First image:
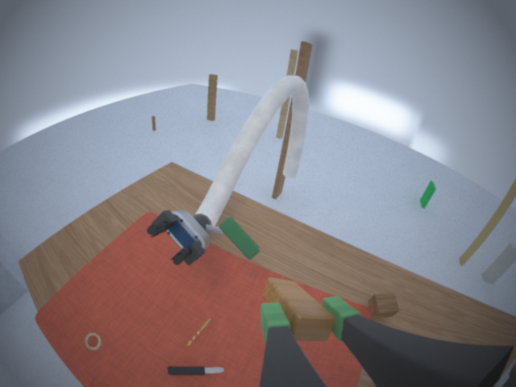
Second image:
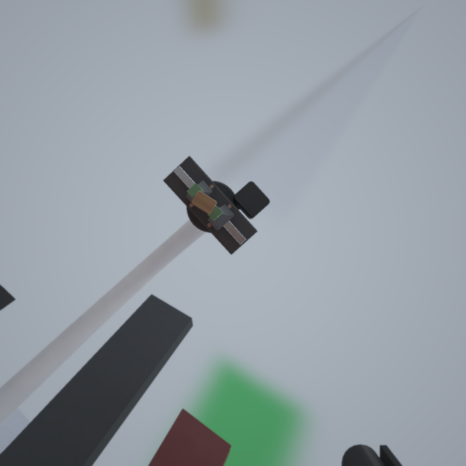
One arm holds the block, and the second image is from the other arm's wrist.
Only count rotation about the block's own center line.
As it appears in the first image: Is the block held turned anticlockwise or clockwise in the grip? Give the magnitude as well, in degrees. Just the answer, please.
Clockwise, 15°

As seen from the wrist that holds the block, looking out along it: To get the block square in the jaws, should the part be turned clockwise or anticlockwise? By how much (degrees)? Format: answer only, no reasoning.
Anticlockwise, 15°

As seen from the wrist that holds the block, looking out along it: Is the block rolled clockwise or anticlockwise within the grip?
Clockwise

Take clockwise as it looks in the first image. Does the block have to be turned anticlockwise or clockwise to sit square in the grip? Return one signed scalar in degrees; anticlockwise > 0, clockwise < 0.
15
